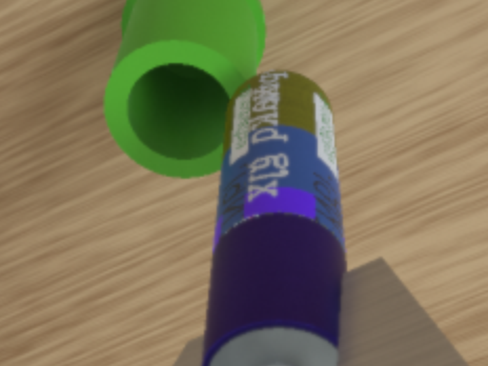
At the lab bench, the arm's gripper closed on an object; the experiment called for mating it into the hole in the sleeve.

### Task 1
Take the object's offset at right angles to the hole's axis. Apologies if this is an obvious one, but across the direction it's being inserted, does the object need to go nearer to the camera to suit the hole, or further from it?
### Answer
further
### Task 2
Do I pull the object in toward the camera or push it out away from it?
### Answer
Push it out away from the camera, 4.8 mm.
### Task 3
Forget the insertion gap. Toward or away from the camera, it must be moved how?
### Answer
Away from the camera
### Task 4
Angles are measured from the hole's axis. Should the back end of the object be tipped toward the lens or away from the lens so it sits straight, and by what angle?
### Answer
Toward the lens, 2°
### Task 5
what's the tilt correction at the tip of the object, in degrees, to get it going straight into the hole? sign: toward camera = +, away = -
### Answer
-2°
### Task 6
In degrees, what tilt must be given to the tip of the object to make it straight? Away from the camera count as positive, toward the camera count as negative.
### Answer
+2°
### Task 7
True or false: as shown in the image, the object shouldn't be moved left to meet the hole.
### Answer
False
